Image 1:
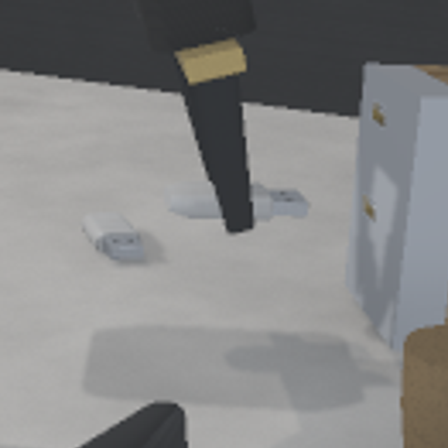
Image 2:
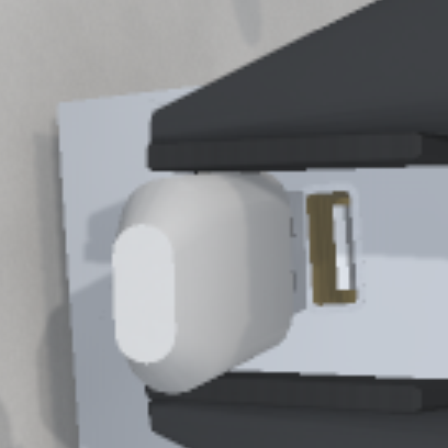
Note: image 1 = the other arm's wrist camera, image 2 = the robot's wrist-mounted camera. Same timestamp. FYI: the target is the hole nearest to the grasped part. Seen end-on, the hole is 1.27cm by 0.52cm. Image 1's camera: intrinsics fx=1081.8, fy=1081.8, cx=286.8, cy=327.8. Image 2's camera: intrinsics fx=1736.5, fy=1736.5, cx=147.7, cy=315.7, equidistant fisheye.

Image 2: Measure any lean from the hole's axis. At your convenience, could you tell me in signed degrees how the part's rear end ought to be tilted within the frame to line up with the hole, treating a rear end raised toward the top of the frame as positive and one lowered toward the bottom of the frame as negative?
+5°
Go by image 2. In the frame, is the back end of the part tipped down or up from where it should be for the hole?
down
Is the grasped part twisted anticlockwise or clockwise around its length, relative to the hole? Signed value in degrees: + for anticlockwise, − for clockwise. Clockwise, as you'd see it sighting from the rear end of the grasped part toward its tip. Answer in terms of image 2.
-4
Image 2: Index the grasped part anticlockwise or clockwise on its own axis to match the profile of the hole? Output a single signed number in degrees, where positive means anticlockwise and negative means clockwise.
+4
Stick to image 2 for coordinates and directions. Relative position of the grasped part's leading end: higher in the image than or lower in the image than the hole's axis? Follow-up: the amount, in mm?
0 mm
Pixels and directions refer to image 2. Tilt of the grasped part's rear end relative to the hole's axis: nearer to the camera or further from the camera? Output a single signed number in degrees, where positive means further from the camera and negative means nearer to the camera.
-3
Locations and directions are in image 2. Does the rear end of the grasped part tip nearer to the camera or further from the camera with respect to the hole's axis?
Nearer
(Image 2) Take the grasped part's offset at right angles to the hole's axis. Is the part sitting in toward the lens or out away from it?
in
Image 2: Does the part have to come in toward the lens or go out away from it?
out
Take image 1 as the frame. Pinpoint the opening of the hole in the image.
(369, 207)
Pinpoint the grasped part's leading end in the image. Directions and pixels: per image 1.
(302, 203)
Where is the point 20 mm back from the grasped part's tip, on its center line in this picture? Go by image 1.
(240, 201)
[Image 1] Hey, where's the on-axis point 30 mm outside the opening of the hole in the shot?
(276, 206)
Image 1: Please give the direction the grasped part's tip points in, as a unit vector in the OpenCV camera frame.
[0.95, -0.01, 0.32]
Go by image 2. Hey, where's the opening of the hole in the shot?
(331, 248)
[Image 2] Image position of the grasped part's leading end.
(284, 250)
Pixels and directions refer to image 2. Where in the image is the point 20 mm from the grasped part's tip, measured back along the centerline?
(227, 267)
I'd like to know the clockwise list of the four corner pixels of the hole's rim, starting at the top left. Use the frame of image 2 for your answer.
(305, 194), (349, 190), (357, 303), (313, 306)
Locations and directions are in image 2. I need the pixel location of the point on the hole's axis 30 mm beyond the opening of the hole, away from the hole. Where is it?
(244, 244)
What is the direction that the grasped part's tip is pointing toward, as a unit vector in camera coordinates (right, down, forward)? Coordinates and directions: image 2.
[0.33, -0.12, 0.94]
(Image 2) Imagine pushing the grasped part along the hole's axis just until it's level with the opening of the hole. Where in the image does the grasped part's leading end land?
(344, 252)
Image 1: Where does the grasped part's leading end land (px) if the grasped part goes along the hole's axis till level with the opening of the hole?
(370, 204)
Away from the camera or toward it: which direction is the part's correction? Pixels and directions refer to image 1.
Away from the camera.
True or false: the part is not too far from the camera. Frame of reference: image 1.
True
